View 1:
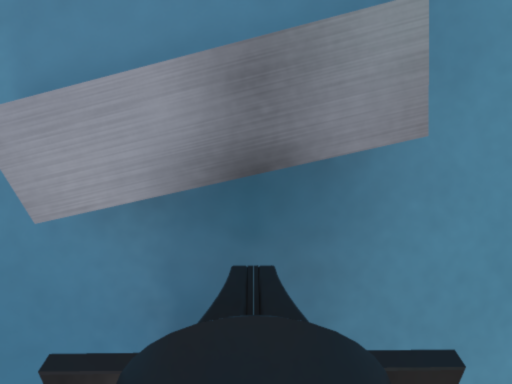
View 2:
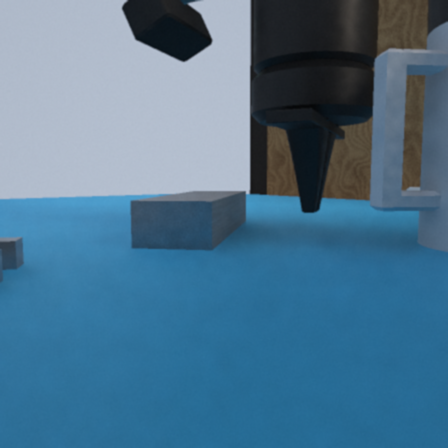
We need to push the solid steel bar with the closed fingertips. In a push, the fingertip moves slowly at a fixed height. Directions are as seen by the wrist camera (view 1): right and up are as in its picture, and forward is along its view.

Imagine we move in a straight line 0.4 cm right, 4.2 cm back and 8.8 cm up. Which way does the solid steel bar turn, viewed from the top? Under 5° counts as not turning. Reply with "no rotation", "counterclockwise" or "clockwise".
counterclockwise

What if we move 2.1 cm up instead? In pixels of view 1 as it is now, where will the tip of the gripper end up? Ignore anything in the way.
(253, 222)
